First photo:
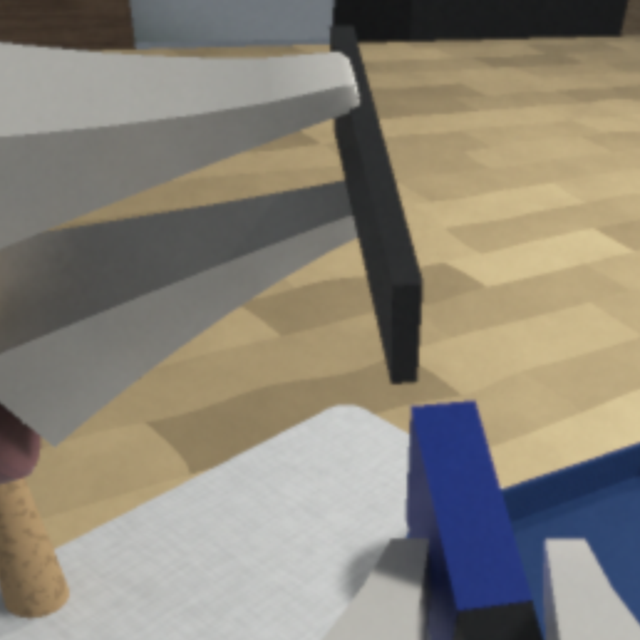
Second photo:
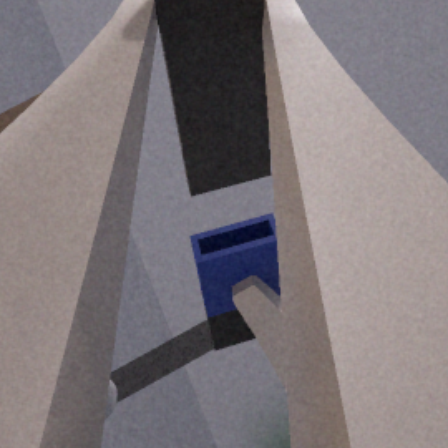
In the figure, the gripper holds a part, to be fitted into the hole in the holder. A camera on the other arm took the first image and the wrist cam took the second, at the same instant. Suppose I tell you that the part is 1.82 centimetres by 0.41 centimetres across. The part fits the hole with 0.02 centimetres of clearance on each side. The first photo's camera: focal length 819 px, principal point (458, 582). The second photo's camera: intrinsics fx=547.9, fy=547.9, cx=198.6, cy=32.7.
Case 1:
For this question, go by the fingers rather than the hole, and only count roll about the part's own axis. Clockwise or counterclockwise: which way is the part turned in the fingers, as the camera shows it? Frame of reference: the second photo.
counterclockwise

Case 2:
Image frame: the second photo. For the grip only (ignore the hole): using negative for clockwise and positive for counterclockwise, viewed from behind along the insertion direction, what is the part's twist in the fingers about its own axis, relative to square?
16°

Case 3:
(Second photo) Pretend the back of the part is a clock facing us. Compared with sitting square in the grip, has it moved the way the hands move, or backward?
It has moved backward, 16°.
